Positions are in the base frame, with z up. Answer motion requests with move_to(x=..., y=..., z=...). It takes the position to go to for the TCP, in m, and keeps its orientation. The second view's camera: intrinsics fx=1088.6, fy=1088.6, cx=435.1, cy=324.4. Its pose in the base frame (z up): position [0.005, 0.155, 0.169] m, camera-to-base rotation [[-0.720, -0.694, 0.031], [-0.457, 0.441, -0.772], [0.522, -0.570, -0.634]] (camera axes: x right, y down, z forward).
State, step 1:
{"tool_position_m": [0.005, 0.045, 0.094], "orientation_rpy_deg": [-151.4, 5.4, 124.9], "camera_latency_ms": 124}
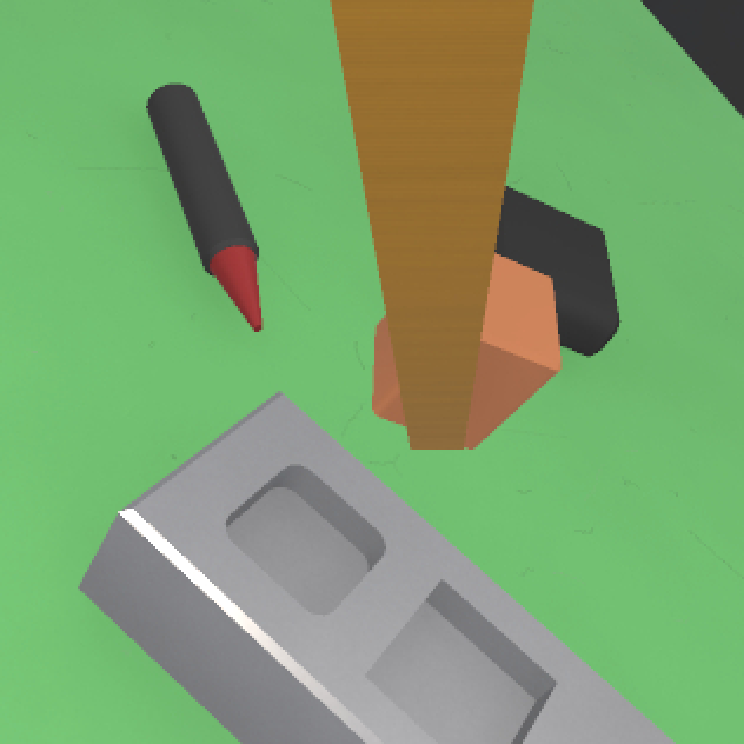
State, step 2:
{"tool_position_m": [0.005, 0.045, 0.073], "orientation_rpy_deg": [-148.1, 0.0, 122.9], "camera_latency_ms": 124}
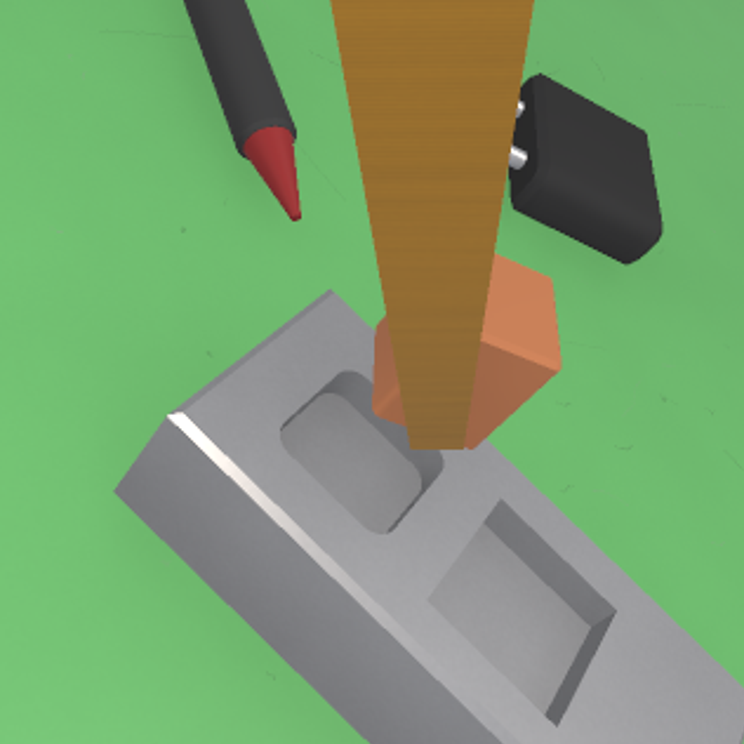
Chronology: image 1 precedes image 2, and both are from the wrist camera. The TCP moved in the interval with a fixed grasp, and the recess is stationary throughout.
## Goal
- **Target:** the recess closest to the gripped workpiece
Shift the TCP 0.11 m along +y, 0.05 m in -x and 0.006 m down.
move_to(x=-0.045, y=0.155, z=0.067)
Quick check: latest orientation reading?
[-148.1, 0.0, 122.9]
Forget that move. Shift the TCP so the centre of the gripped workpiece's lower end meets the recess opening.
move_to(x=0.005, y=0.050, z=0.062)
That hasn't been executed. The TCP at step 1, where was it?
[0.005, 0.045, 0.094]
